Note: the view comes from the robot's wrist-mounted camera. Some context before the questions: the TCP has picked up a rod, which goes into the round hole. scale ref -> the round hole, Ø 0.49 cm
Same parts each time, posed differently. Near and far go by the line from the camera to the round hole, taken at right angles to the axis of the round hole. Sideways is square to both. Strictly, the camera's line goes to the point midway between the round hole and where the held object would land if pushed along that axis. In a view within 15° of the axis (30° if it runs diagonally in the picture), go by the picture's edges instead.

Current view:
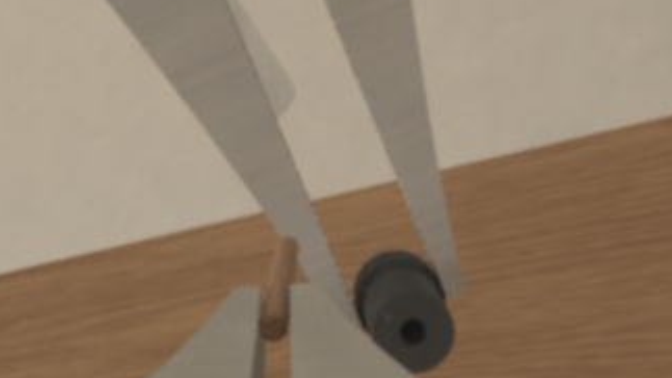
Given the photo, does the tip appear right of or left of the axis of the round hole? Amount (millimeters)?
23 mm left
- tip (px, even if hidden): (287, 247)
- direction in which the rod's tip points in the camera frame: [0.04, -0.12, 0.99]
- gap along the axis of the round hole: 2 mm

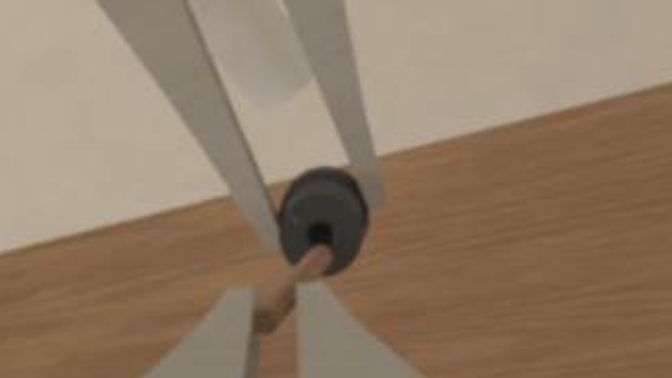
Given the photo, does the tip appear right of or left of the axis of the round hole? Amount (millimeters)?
0 mm
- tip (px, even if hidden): (321, 256)
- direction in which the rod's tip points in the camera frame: [0.18, -0.07, 0.98]
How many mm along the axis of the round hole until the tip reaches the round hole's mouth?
Can't tell exactly from nearly end-on: about 0 to 20 mm. A side view would settle it.

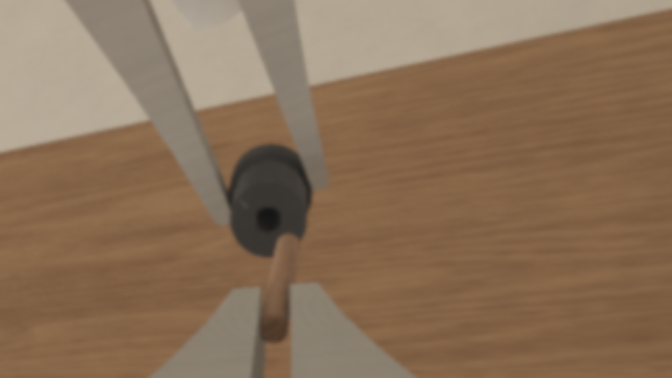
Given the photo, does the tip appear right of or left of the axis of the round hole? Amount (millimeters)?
4 mm right
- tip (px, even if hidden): (288, 244)
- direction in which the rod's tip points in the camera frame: [0.04, -0.13, 0.99]
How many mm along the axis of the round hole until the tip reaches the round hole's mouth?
Can't tell exactly from nearly end-on: about 15 to 39 mm. A side view would settle it.

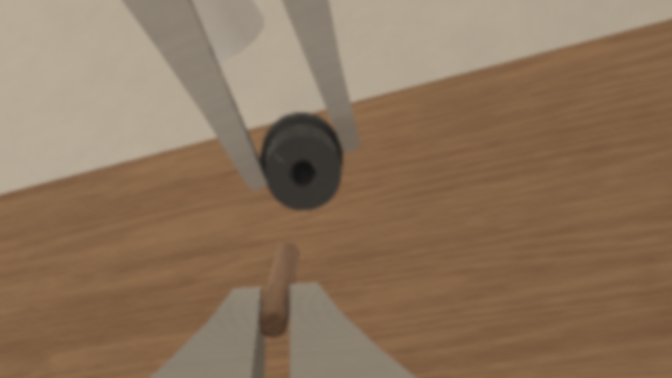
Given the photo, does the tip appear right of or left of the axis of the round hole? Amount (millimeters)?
3 mm left
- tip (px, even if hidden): (288, 253)
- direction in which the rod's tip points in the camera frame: [0.04, -0.09, 1.00]
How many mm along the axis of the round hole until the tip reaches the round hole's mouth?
Can't tell exactly from nearly end-on: about 19 to 42 mm. A side view would settle it.

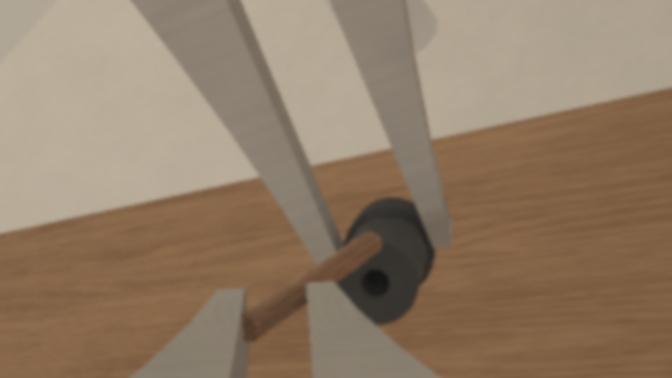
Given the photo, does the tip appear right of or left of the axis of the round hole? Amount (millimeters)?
4 mm left
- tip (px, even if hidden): (372, 242)
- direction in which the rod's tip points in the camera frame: [0.41, -0.15, 0.90]
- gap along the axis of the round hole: 1 mm

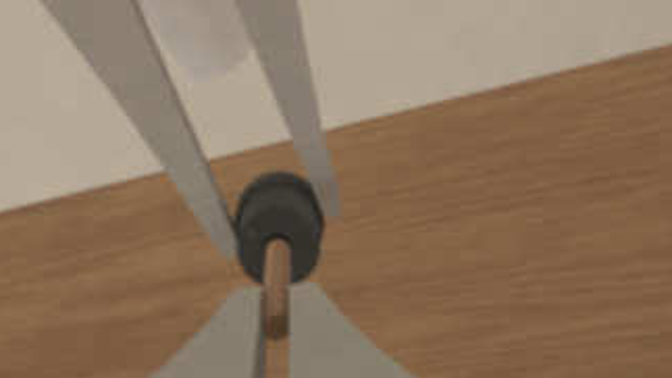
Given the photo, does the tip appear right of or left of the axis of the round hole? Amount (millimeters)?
0 mm
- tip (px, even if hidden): (278, 250)
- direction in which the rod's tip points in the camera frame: [-0.01, -0.10, 0.99]
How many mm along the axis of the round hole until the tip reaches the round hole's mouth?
Can't tell exactly from nearly end-on: about 0 to 20 mm. A side view would settle it.
